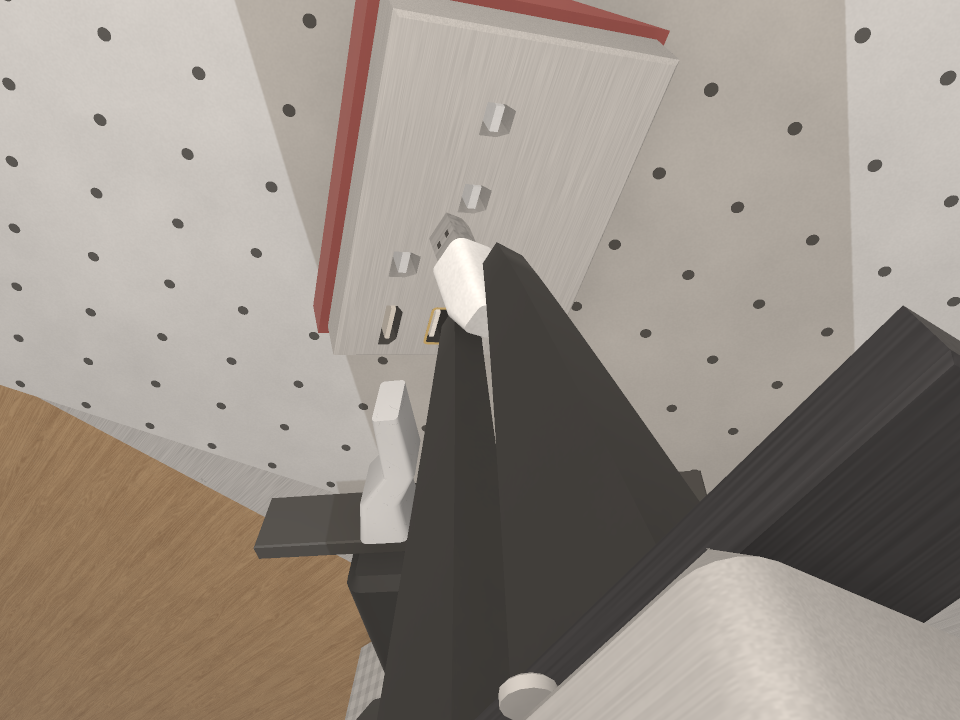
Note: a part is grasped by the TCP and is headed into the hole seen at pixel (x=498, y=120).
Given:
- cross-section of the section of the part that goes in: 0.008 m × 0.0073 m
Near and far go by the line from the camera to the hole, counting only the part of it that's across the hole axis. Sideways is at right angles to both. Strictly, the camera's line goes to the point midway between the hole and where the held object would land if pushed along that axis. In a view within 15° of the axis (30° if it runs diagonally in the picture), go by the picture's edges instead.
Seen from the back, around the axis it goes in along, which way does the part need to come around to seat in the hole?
Counterclockwise
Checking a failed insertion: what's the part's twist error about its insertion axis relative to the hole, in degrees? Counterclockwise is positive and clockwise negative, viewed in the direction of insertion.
-18°
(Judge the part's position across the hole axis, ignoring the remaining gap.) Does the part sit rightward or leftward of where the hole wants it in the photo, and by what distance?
Leftward, 22 mm
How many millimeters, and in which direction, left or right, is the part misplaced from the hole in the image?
22 mm, left
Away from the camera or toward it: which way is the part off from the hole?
away
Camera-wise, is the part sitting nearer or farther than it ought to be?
farther
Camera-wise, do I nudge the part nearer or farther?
nearer
